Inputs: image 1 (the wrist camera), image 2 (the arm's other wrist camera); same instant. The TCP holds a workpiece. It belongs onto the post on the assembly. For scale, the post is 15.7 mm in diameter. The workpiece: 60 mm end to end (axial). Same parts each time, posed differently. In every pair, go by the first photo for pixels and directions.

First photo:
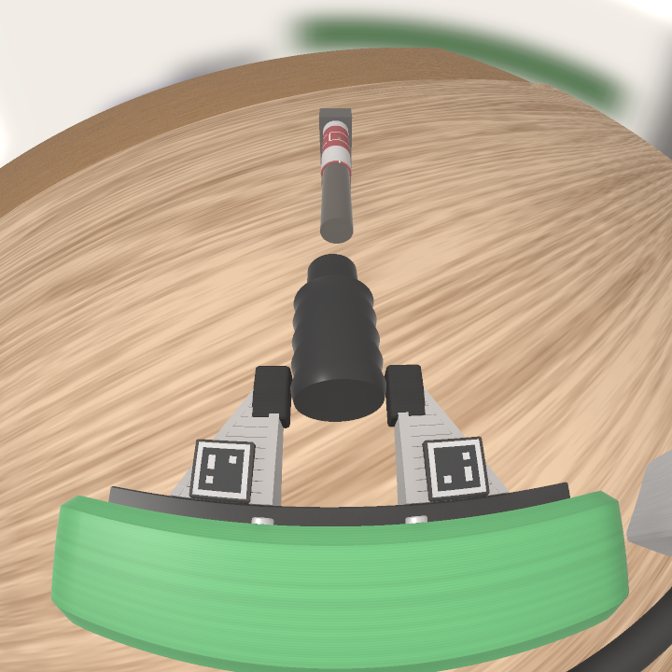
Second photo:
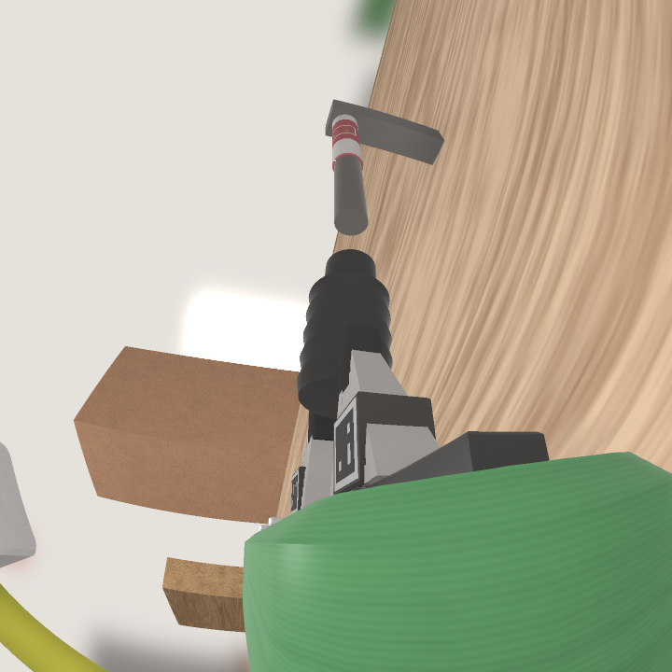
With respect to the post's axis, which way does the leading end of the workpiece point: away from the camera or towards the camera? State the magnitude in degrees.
5 deg away
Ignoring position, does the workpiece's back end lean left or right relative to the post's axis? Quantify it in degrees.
2 deg right
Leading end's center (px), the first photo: x=332, y=272
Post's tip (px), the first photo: x=336, y=231

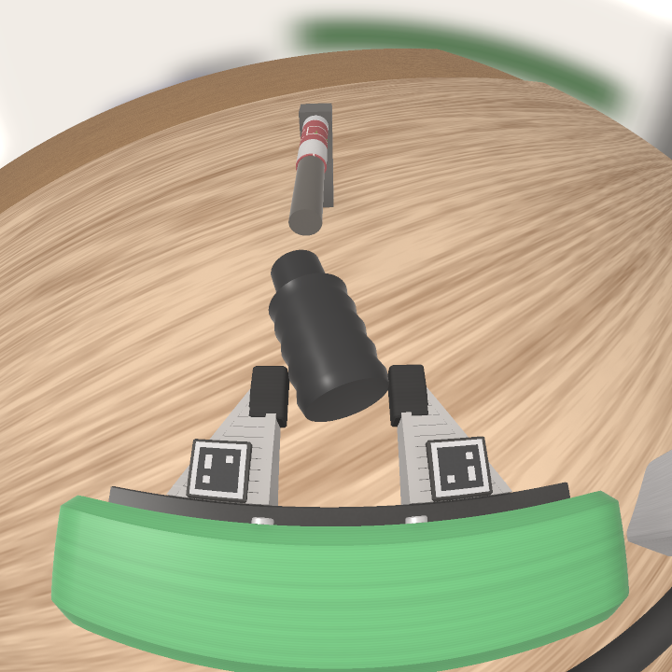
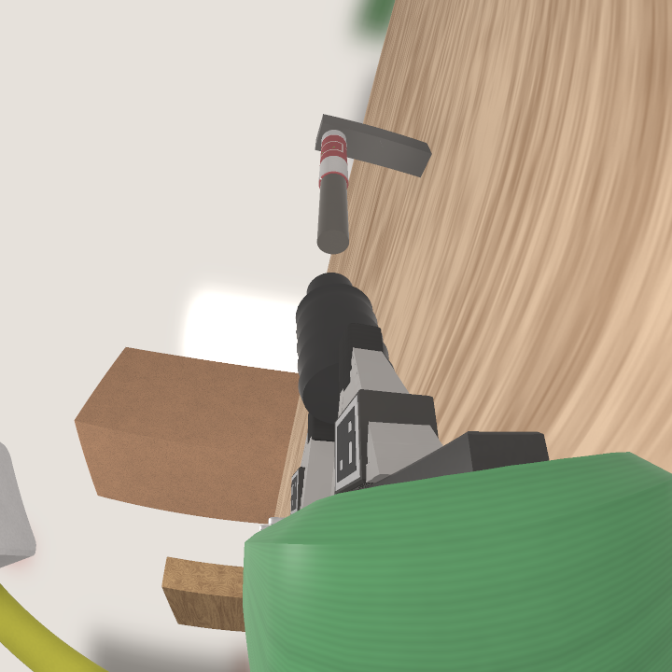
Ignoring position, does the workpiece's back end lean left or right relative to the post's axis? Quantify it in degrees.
19 deg right
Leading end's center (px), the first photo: x=295, y=268
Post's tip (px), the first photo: x=305, y=222

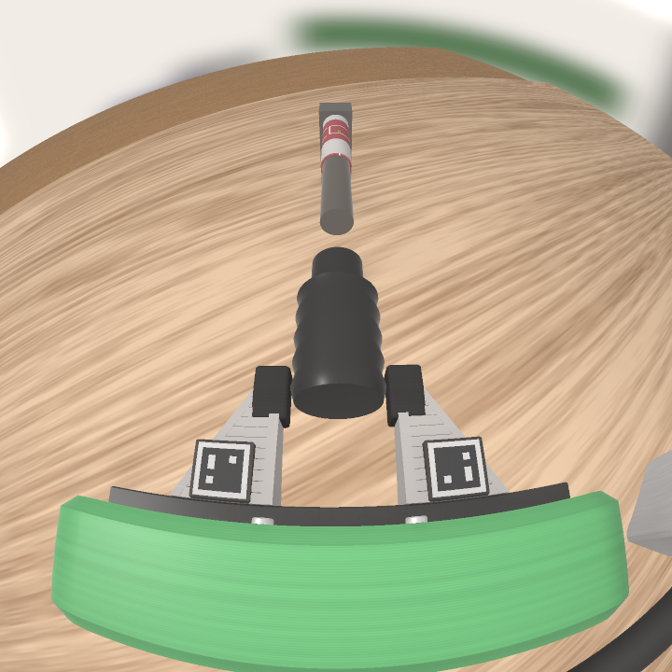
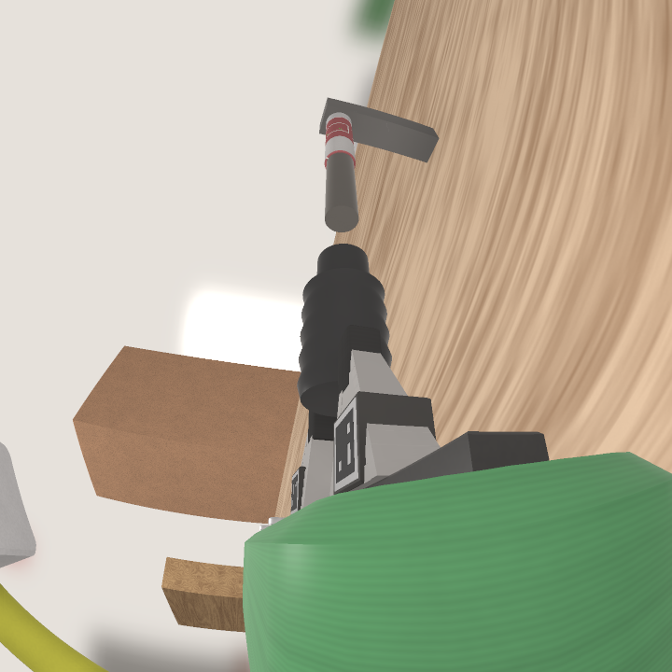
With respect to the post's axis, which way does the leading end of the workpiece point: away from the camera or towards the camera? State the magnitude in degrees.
0 deg
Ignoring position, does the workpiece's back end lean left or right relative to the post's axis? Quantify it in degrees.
0 deg
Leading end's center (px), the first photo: x=337, y=265
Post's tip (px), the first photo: x=336, y=222

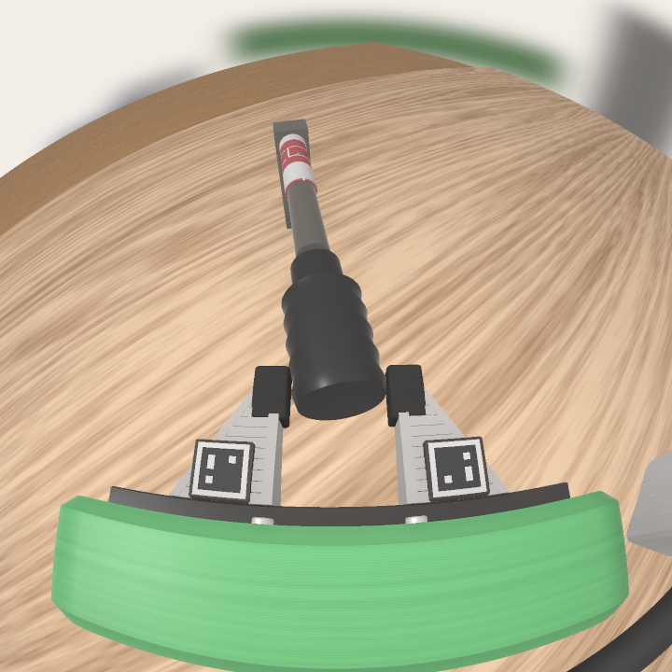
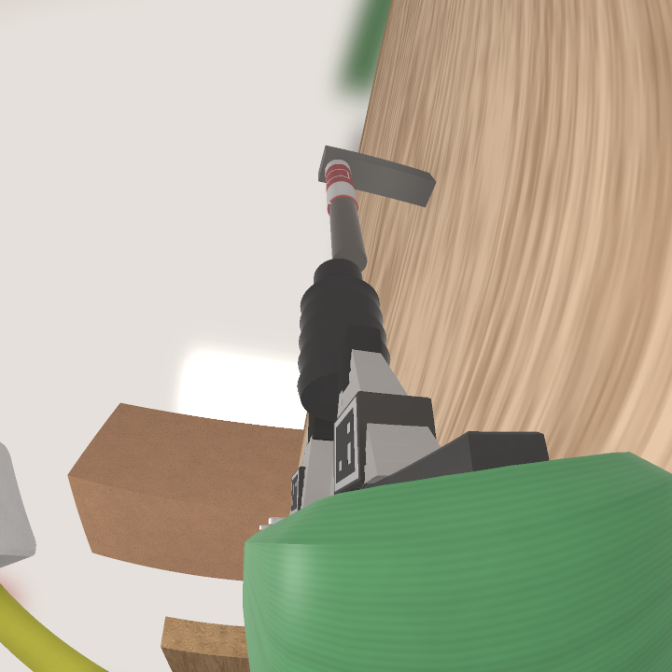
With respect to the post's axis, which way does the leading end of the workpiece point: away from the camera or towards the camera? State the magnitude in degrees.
0 deg
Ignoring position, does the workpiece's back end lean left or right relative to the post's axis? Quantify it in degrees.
0 deg
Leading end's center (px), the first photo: x=315, y=267
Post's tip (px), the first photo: x=313, y=256

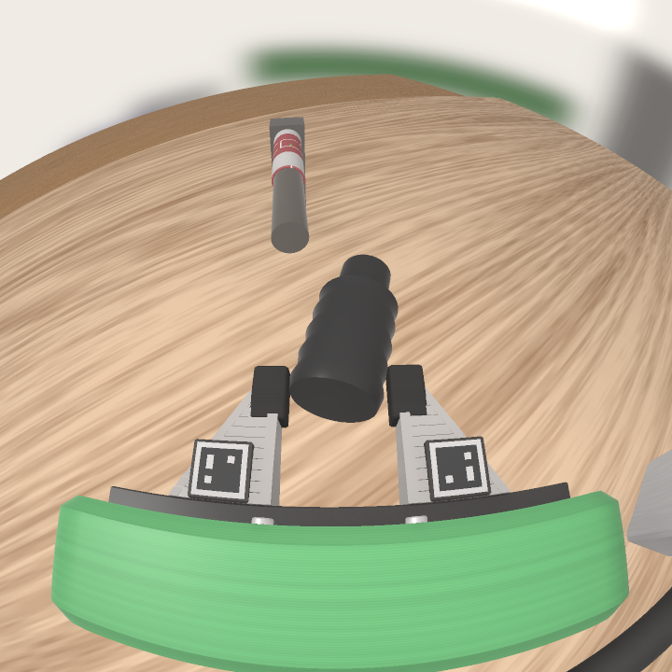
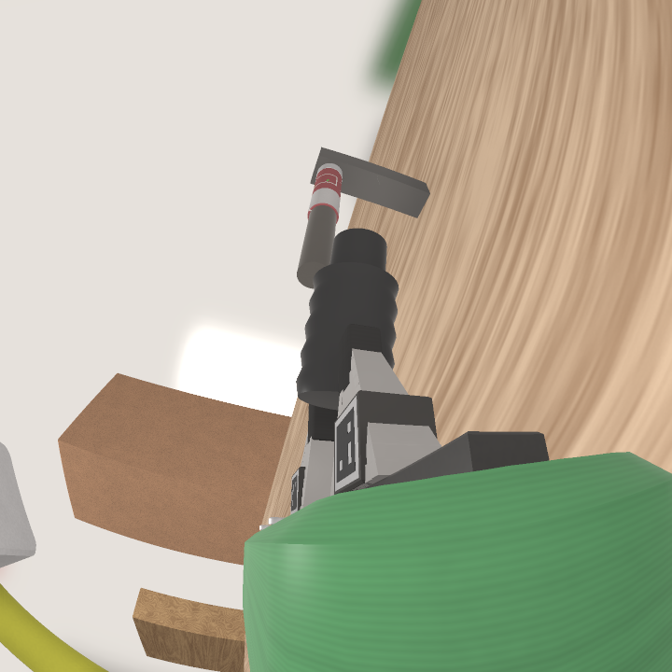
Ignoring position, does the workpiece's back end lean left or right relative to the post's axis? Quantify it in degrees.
20 deg left
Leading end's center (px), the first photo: x=366, y=273
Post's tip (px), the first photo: x=290, y=238
